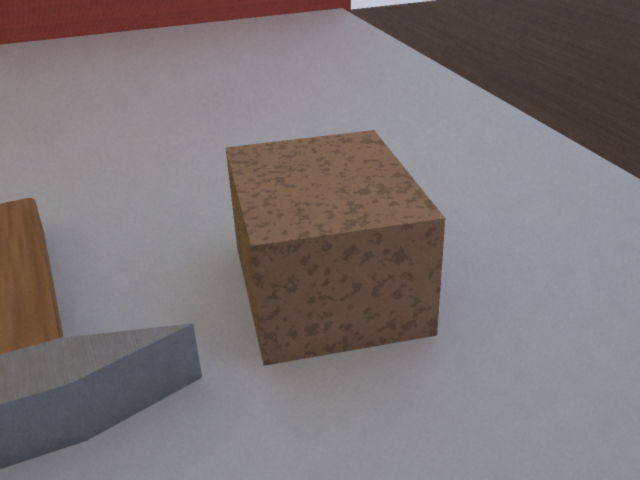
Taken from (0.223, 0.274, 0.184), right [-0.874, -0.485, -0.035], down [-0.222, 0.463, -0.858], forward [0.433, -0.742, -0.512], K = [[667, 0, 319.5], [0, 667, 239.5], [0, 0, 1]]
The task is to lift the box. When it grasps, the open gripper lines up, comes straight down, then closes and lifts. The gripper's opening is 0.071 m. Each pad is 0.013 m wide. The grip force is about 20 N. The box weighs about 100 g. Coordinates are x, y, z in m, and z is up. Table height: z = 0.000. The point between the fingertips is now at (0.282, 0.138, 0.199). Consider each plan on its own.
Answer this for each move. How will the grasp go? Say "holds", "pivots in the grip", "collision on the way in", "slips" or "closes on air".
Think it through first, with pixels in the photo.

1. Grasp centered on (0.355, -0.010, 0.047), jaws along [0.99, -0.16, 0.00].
Open fingertips: (317, 140) and (434, 171)
Their height above the table: 0.047 m
Way in: clear.
The fingers overlap it by 0.011 m from their tips.
They meet a corner or a slope.
That's too steep for friction to hold.
Answer: slips

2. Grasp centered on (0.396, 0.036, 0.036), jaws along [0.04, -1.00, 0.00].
Open fingertips: (216, 230) and (292, 168)
Their height above the table: 0.036 m
Way in: clear.
The fingers overlap it by 0.022 m from their tips.
They meet a corner or a slope.
That's too steep for friction to hold.
Answer: slips
